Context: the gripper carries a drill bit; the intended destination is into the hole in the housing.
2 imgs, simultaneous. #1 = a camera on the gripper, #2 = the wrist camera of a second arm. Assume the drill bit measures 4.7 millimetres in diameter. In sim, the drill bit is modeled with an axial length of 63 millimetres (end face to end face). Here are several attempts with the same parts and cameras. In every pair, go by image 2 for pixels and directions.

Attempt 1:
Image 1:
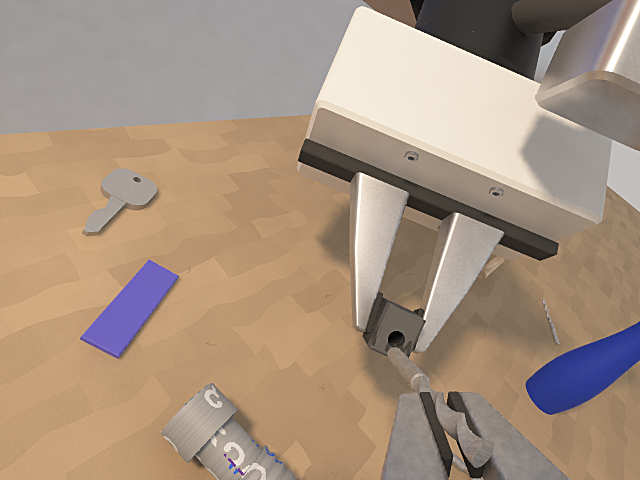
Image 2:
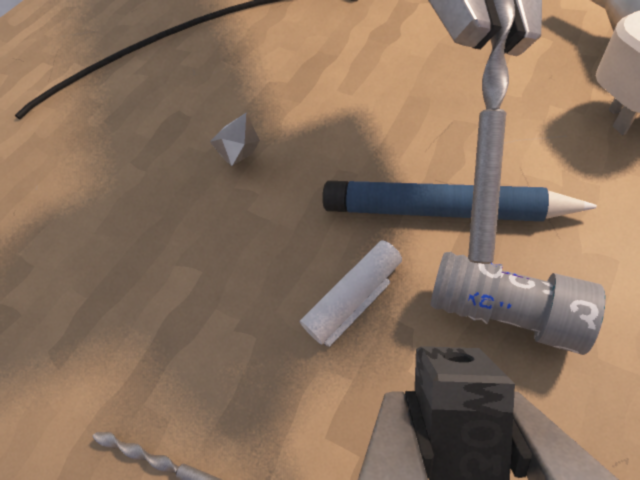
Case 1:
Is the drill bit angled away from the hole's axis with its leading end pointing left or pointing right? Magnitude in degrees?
2° left
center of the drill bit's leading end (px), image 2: (480, 262)
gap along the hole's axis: 18.3 mm

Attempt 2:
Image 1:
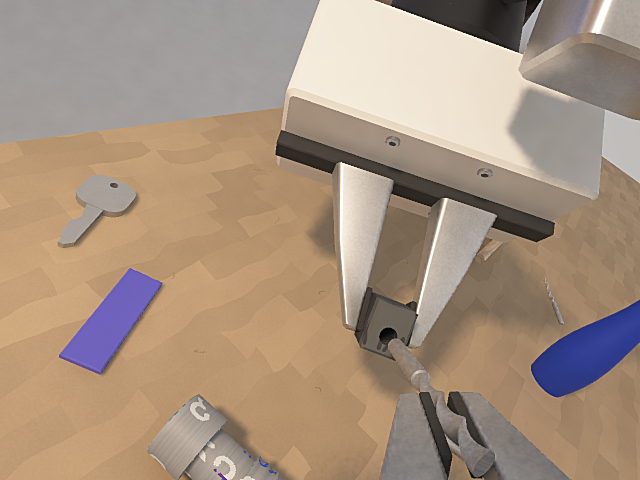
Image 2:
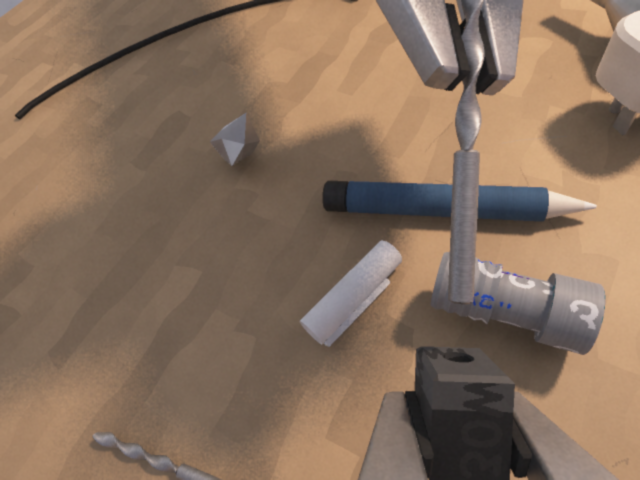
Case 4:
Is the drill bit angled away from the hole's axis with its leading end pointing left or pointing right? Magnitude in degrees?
0°
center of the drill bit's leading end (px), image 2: (460, 302)
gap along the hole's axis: 10.7 mm

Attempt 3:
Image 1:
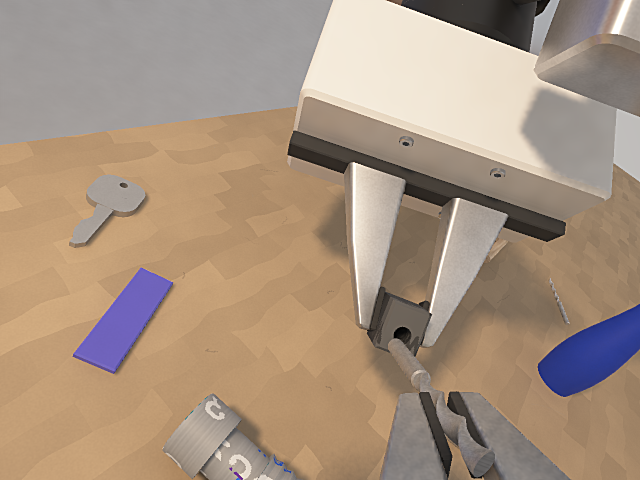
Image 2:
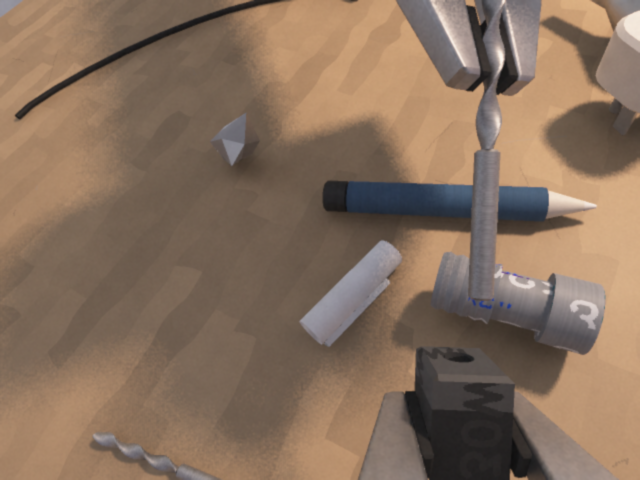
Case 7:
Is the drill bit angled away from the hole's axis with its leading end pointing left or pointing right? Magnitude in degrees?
0°
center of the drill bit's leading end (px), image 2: (480, 298)
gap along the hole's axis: 11.1 mm

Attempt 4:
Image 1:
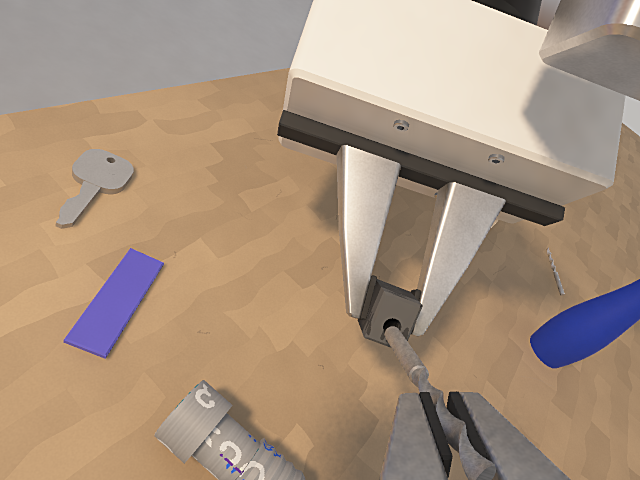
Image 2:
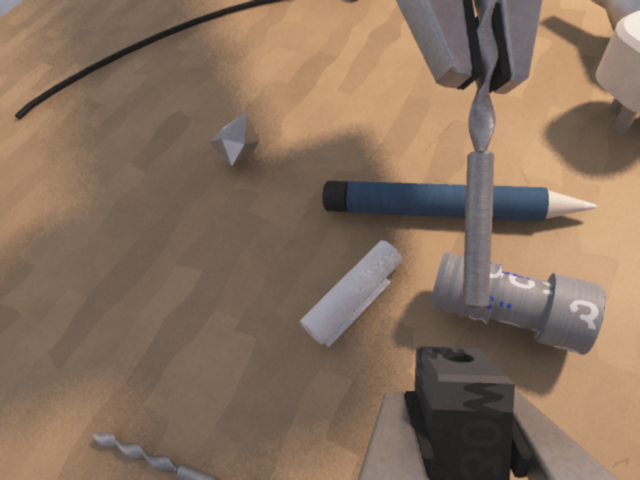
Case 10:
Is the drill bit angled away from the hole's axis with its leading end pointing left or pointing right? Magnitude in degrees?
1° right
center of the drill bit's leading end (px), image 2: (475, 305)
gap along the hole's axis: 10.4 mm
